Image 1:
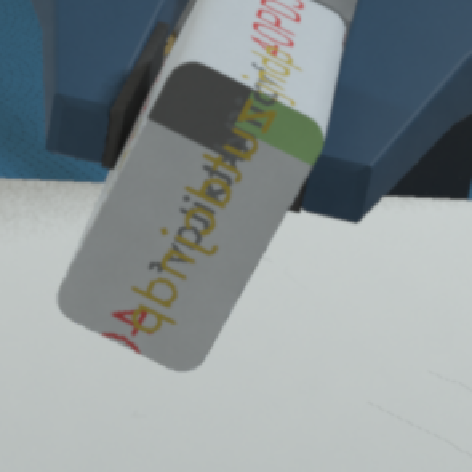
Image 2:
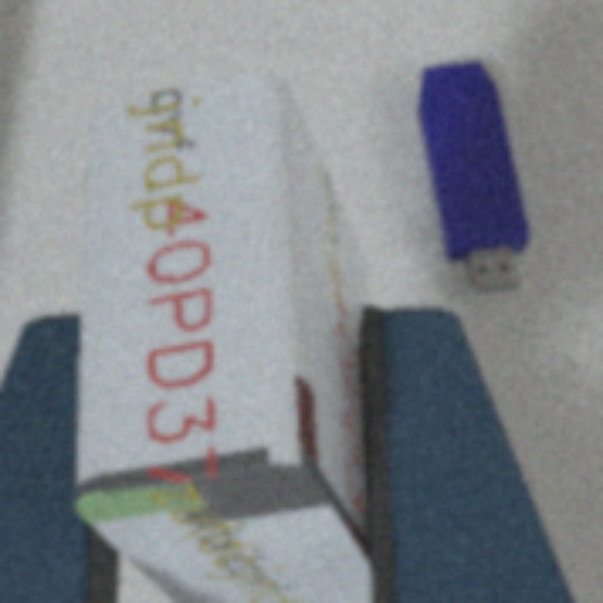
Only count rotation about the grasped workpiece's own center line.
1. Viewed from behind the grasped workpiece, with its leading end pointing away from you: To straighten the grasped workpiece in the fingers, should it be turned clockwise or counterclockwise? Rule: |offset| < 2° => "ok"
clockwise

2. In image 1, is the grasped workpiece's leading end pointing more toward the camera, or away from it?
toward
